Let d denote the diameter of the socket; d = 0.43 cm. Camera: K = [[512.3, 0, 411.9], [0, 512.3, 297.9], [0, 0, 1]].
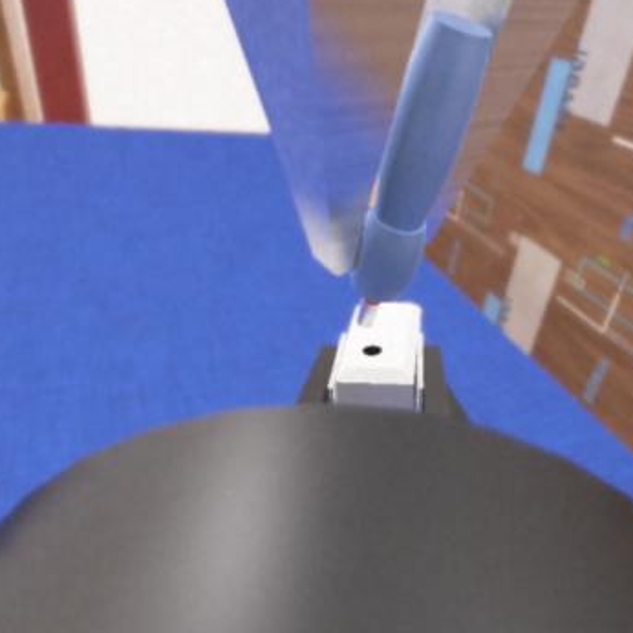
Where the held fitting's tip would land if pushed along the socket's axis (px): x=366, y=351
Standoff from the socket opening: 7 mm
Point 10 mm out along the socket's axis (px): x=370, y=306
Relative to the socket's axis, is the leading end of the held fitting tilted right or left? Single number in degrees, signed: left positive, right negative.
15
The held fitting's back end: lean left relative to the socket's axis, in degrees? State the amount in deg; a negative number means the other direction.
-15
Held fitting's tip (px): x=364, y=322
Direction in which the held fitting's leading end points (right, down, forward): [-0.28, 0.72, 0.63]
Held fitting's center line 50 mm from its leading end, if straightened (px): x=348, y=28
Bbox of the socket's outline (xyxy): [361, 344, 383, 356]
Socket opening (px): x=372, y=350
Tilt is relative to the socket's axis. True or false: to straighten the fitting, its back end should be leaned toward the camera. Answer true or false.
false
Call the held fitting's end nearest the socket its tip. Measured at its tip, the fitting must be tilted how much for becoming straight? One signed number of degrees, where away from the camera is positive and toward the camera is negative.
-15°
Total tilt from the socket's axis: 21°
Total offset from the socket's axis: 1 mm
